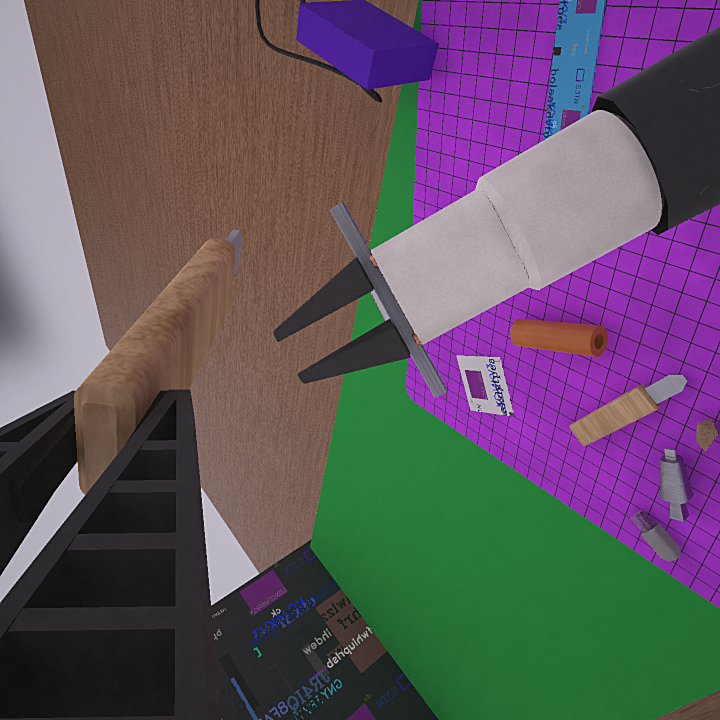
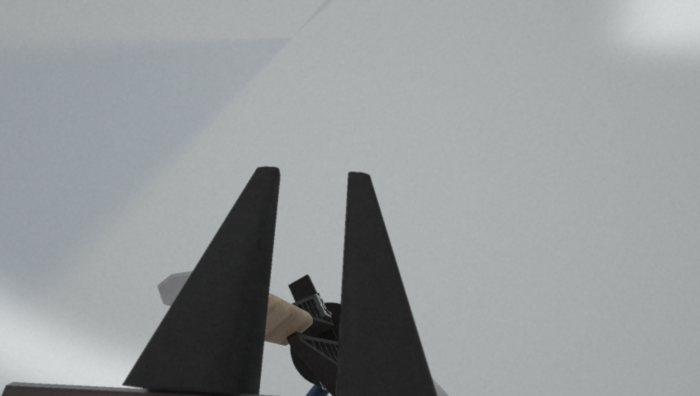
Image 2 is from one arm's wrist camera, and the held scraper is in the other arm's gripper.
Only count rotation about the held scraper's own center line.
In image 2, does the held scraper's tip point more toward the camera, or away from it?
toward

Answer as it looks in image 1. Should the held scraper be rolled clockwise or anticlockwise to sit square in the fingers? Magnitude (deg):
anticlockwise, 10.0°

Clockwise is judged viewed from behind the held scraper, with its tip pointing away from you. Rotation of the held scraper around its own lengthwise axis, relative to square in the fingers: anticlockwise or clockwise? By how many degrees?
clockwise, 10.0°

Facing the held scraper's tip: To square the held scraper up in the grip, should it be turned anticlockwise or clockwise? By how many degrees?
clockwise, 10.0°

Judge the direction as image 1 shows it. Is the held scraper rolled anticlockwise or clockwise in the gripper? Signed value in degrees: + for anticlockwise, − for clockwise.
-10.0
